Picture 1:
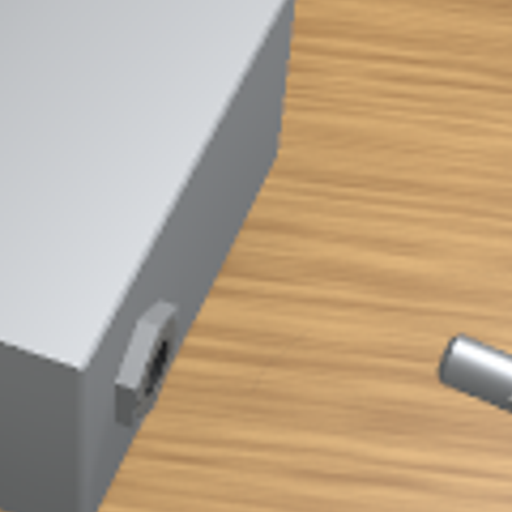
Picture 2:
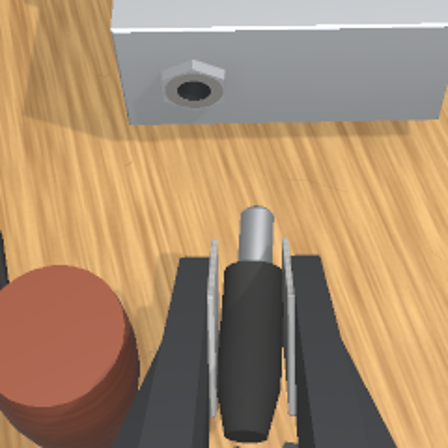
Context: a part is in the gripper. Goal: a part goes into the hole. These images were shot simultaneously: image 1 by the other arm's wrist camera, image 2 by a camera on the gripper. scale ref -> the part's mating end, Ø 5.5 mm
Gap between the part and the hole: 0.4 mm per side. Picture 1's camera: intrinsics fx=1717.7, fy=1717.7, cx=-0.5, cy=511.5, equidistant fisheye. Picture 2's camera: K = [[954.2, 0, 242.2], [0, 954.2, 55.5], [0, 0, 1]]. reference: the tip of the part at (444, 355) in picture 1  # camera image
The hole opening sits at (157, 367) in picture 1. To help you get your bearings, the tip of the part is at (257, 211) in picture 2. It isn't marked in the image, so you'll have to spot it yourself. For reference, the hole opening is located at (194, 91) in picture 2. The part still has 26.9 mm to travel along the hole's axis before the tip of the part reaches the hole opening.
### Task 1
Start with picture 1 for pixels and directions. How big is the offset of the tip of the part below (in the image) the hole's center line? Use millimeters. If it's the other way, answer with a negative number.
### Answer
-11
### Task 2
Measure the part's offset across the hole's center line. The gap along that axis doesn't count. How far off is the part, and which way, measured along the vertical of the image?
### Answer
11 mm toward the top
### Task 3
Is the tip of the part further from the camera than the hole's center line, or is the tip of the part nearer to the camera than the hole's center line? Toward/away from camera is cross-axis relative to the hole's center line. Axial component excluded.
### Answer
further
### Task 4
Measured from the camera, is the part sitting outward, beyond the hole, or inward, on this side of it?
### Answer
Outward
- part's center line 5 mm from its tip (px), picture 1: (489, 374)
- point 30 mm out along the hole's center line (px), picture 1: (436, 466)
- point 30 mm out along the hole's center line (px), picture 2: (190, 238)
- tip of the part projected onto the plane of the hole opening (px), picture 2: (254, 79)
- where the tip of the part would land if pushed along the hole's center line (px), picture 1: (198, 271)
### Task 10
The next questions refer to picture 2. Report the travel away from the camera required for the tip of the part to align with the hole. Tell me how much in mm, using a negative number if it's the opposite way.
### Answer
3
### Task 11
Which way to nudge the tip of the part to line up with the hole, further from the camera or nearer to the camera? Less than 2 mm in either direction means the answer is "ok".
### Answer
further
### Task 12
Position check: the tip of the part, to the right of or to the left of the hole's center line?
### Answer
right
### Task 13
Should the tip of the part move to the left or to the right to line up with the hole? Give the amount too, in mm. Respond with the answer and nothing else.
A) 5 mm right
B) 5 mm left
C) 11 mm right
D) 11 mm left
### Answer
D
